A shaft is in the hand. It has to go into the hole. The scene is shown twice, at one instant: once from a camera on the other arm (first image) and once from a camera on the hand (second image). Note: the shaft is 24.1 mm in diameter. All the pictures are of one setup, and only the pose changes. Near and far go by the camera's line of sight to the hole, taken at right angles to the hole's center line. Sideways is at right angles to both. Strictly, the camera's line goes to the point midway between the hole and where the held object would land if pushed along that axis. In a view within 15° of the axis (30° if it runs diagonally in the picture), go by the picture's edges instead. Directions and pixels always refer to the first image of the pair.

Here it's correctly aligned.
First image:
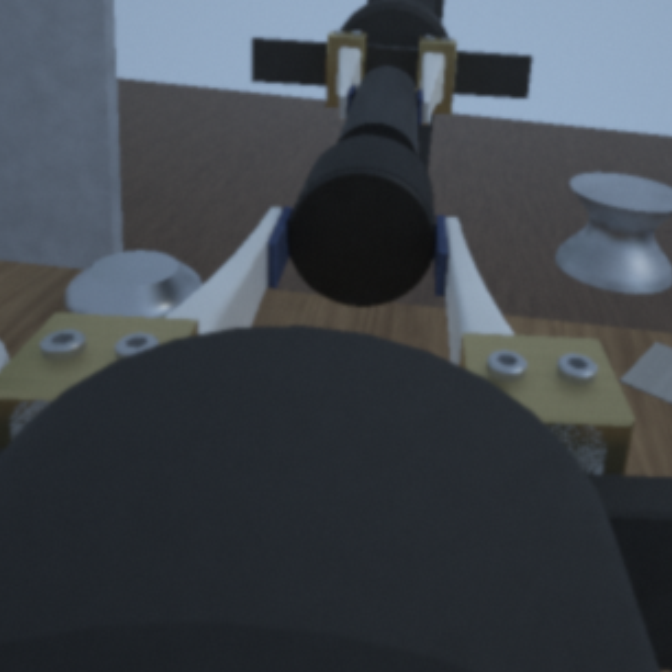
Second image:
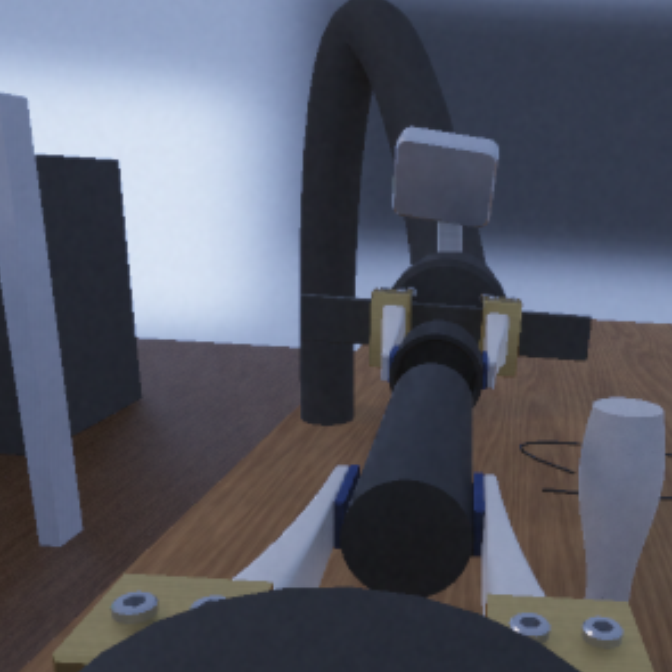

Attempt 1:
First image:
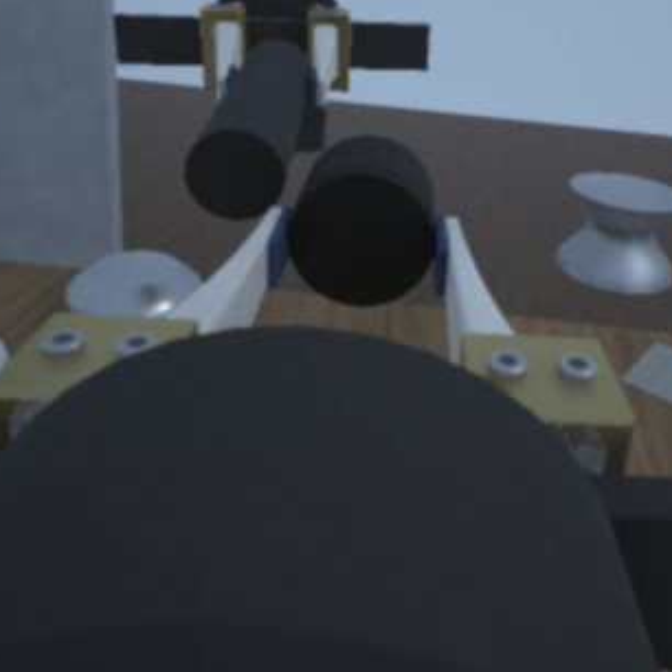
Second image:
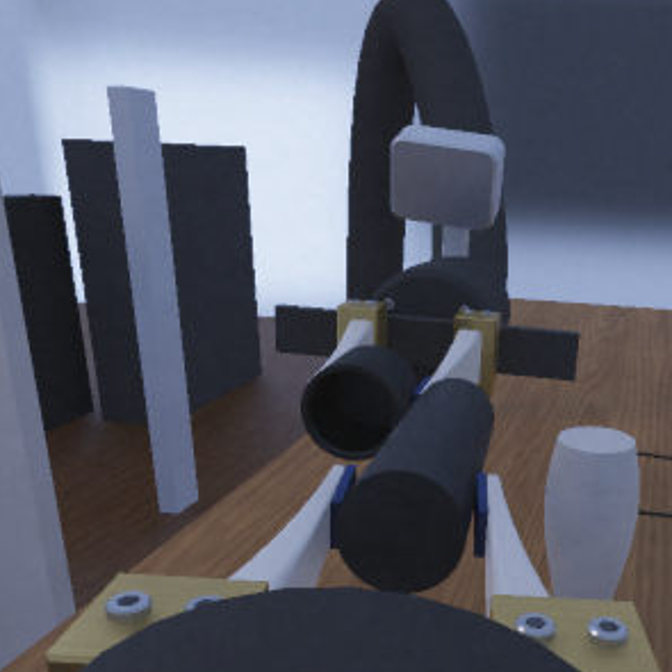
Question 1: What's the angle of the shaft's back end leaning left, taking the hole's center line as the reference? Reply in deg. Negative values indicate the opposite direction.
6
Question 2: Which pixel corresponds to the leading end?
(235,176)
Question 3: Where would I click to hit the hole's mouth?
(369,197)
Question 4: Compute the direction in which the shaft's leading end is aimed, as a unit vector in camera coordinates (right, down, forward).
[0.08, 0.40, -0.91]

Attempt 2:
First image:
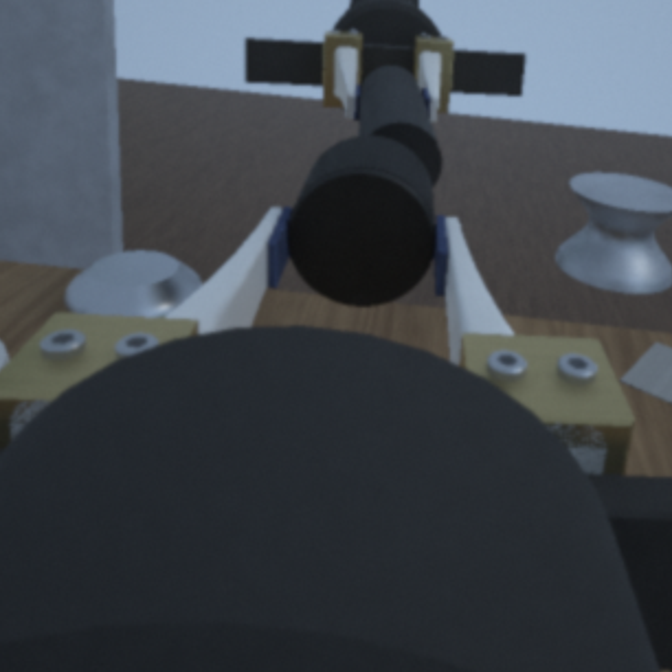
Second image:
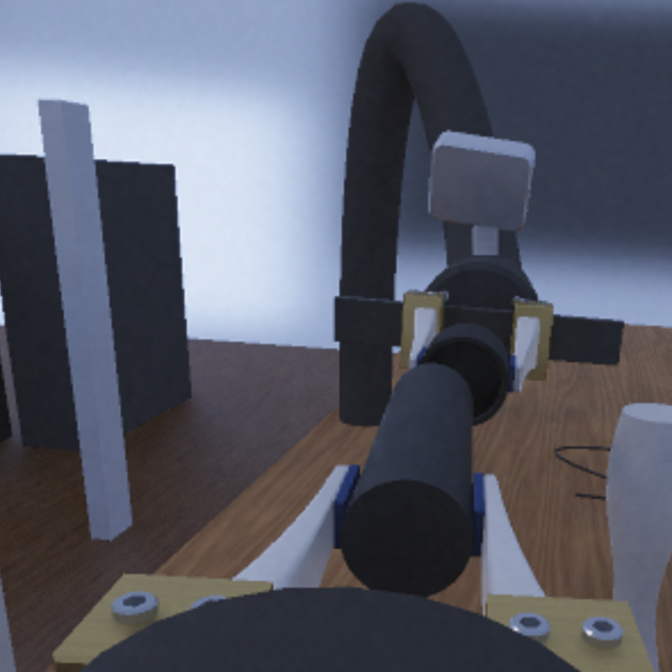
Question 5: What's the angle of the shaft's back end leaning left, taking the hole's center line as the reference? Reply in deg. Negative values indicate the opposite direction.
3
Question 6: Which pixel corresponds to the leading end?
(399,163)
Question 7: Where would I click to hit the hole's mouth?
(369,197)
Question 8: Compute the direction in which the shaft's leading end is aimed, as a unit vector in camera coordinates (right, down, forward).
[0.08, 0.31, -0.95]

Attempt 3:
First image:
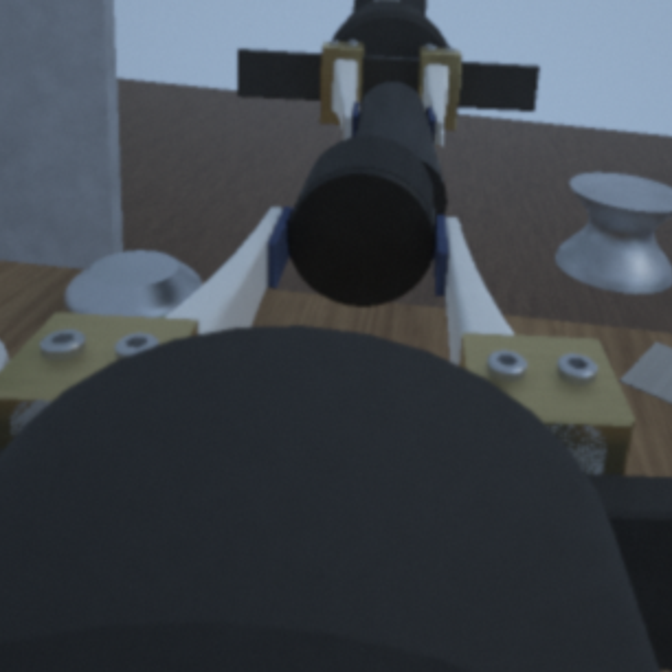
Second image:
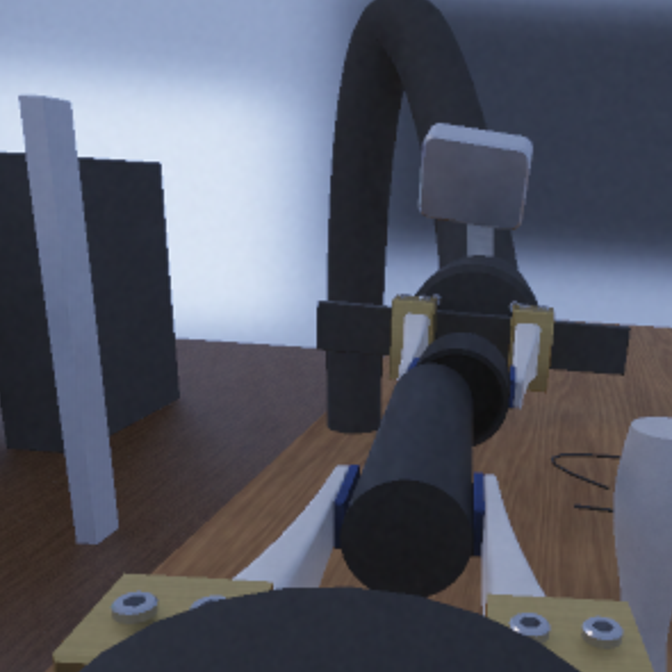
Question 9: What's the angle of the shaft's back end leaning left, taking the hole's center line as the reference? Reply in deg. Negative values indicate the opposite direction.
3
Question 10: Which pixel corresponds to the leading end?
(398,201)
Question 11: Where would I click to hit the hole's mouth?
(369,197)
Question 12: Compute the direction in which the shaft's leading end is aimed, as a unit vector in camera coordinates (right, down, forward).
[0.07, 0.31, -0.95]

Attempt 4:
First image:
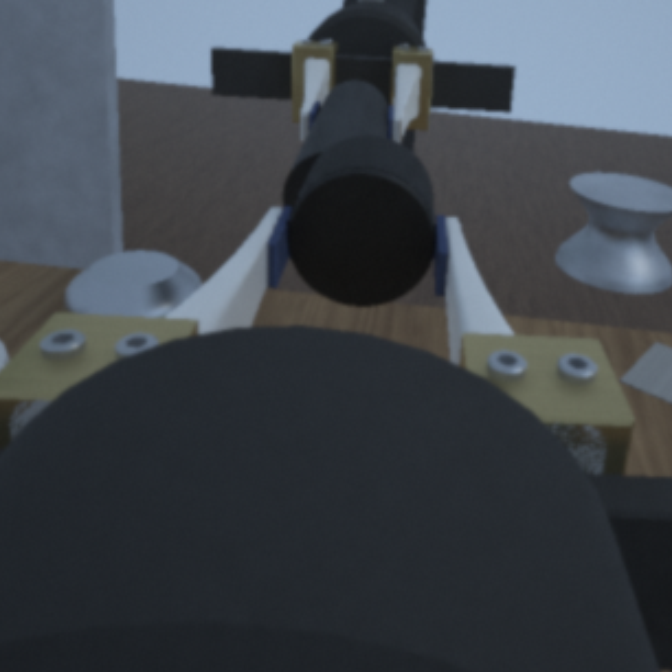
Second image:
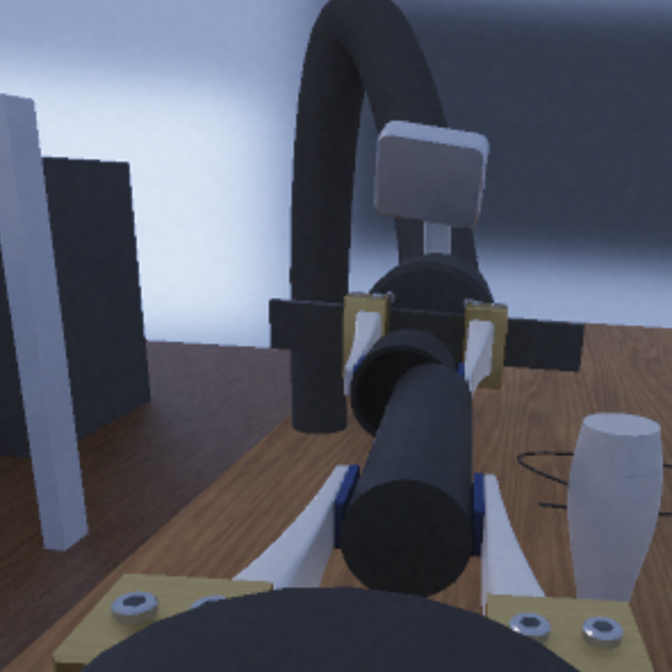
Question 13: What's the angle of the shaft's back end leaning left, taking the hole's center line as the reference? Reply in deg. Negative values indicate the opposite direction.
1
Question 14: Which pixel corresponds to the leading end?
(332,199)
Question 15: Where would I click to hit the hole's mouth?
(369,197)
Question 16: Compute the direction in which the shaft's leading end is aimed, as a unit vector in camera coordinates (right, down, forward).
[0.04, 0.31, -0.95]
